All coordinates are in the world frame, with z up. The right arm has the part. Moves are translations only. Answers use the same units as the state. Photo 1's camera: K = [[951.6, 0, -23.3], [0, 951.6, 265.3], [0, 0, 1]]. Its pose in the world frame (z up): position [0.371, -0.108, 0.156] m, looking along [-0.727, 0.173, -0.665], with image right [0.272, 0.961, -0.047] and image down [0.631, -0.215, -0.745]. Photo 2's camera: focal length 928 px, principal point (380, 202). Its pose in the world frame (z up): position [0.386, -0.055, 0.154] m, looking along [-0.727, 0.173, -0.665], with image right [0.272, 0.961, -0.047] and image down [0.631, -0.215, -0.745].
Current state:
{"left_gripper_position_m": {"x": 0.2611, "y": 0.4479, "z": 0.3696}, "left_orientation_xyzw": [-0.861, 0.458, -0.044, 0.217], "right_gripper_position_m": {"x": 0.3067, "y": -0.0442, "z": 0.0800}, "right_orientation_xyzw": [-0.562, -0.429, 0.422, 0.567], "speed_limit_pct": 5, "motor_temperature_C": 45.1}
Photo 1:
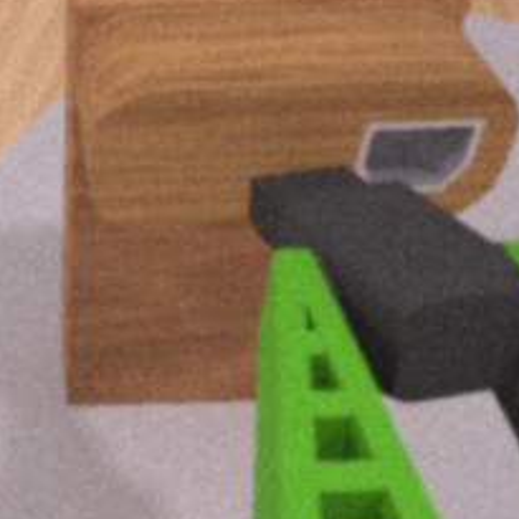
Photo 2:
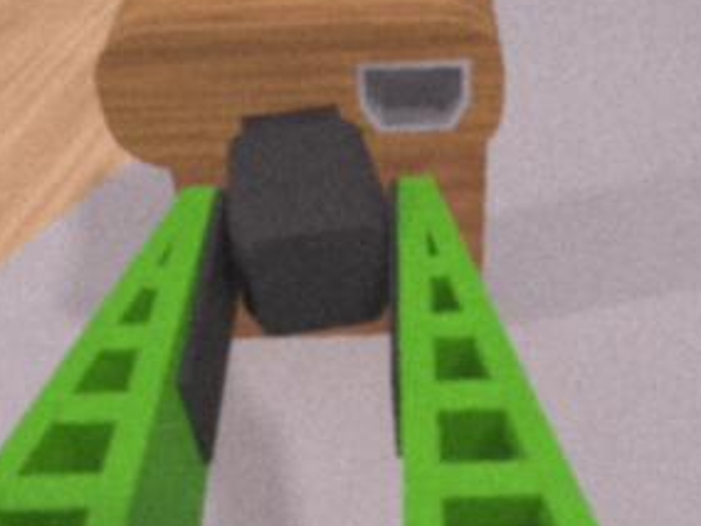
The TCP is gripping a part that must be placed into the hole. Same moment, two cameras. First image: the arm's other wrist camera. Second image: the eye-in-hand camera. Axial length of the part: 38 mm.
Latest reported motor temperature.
45.1 C
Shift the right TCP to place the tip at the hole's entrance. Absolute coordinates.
{"x": 0.3066, "y": -0.0264, "z": 0.0830}
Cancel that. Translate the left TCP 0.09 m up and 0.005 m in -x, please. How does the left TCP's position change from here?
{"x": -0.0050, "y": 0.0000, "z": 0.0900}
